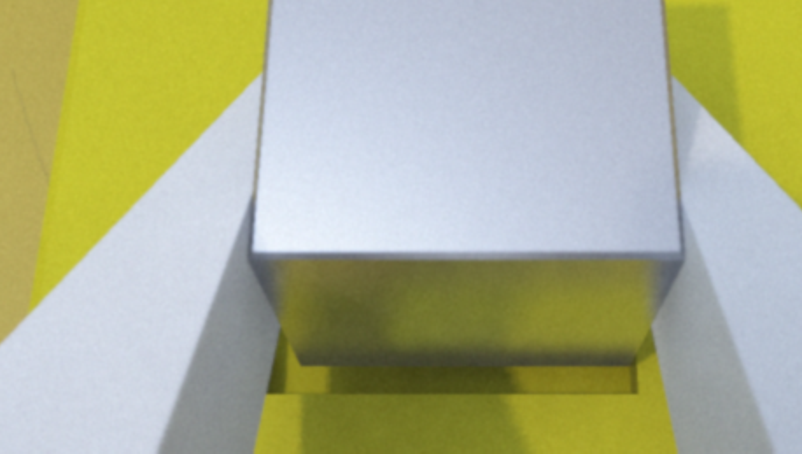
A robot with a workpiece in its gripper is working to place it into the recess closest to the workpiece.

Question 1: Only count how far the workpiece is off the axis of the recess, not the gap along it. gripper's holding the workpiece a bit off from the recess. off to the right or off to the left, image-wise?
to the right
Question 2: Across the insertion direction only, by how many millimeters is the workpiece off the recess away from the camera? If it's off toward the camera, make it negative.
-0.7 mm
